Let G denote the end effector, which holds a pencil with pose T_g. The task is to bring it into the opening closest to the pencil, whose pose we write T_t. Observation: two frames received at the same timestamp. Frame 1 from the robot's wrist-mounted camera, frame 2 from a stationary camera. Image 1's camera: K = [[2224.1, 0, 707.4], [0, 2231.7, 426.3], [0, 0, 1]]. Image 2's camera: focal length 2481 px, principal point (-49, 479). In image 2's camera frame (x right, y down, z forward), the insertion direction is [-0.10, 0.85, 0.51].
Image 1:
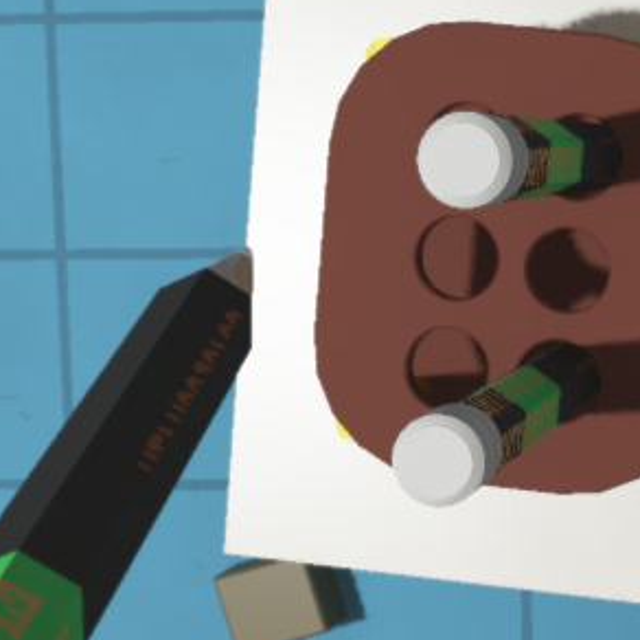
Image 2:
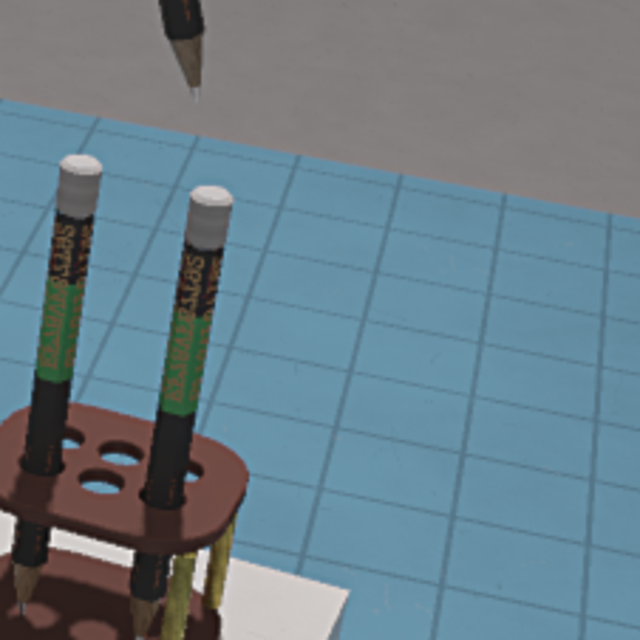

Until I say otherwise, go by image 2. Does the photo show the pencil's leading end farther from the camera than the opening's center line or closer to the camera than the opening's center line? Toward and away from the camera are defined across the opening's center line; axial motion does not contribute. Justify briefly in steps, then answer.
Leading end at (197, 102), opening at (121, 451)
Gap along the axis ≈ 85.6 mm
Pushed straight in, it lands at (142, 453)
Its miss has a component of 1.5 px farther from the camera
Scale that way ≈ 2.19 px/mm
Offset = 1.5 / 2.19 = 0.7 mm
Final answer: farther
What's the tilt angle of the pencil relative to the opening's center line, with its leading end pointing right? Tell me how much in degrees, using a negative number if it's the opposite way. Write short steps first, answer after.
Leading end at (197, 102)
10 mm back along its center line: (189, 57)
If it were straight, that would be at (205, 57)
The difference has a component of 15.1 px left
At about 4.86 px/mm, that's 15.1 / 4.86 = 3.1 mm
Its back end leans asin(3.1 / 10) = 18° that way, so its leading end points right
Final answer: 18
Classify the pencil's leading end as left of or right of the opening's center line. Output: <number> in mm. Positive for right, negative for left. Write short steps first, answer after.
Leading end at (197, 102), opening at (121, 451)
Gap along the axis ≈ 85.6 mm
Pushed straight in, it lands at (142, 453)
Its miss has a component of 21.5 px right
Scale that way ≈ 4.44 px/mm
Offset = 21.5 / 4.44 = 4.8 mm
Final answer: 4.8
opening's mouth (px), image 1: (456, 258)
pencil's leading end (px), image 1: (248, 251)
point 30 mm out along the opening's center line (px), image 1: (404, 271)
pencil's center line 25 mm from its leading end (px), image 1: (177, 364)
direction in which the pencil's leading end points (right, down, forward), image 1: [0.03, -0.42, 0.91]
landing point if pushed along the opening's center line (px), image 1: (446, 220)
